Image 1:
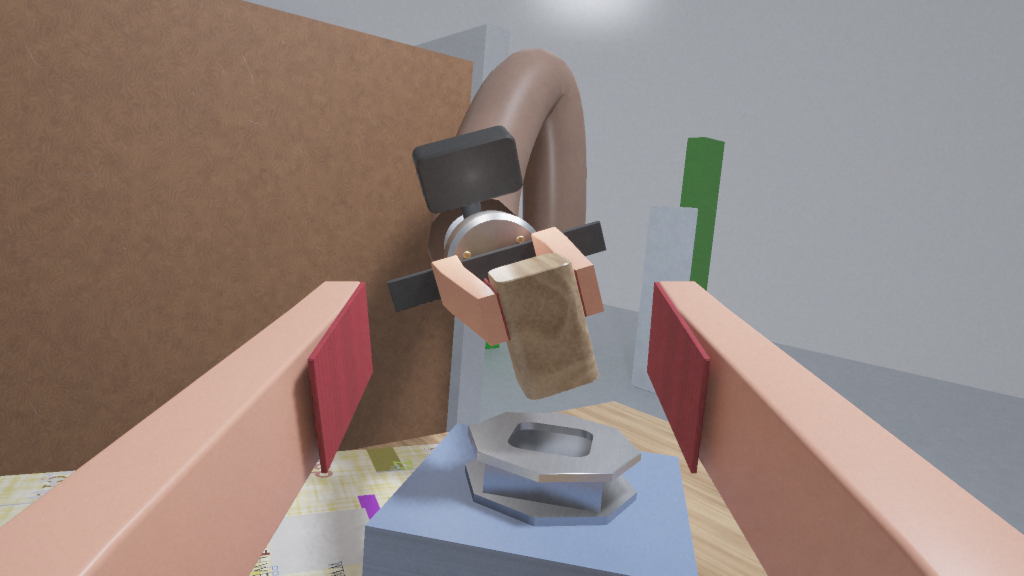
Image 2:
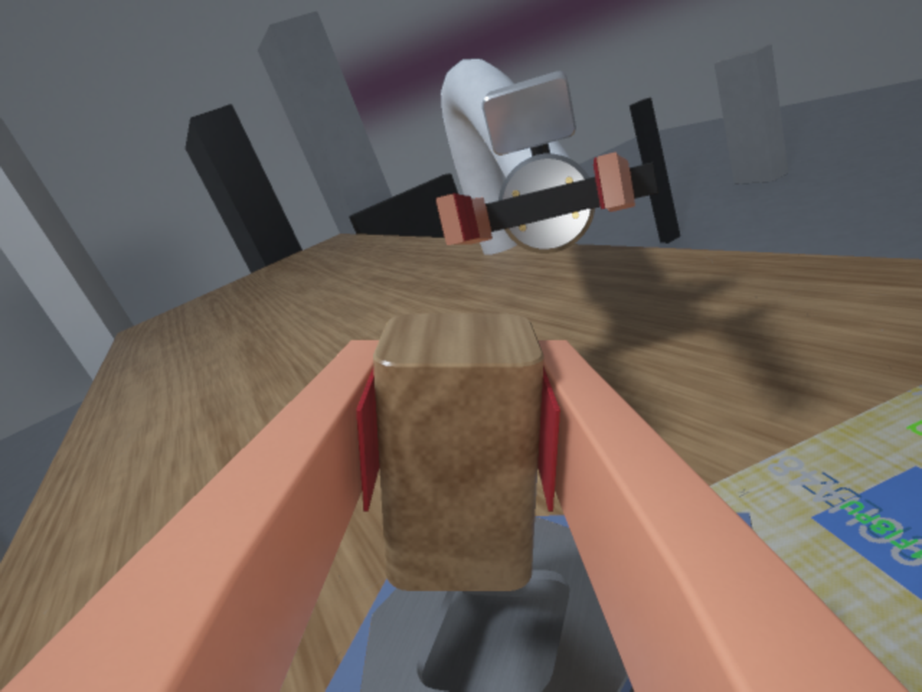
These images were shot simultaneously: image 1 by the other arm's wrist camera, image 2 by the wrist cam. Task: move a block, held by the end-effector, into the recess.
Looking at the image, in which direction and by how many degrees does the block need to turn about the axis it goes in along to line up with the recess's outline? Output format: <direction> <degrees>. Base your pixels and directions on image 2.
clockwise 21.7

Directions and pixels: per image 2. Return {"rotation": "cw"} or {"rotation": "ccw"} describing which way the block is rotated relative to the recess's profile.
{"rotation": "ccw"}

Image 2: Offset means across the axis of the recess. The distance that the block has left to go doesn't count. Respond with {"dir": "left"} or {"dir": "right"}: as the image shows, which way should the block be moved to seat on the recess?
{"dir": "left"}

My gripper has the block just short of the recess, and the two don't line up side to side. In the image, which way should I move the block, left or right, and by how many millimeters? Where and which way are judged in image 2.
Left, 1 mm

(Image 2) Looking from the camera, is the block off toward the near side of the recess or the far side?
Far side

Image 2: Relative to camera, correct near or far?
Near

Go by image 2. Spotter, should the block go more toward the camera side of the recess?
Yes

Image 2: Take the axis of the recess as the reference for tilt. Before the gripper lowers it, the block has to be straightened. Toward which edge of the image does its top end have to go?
Left
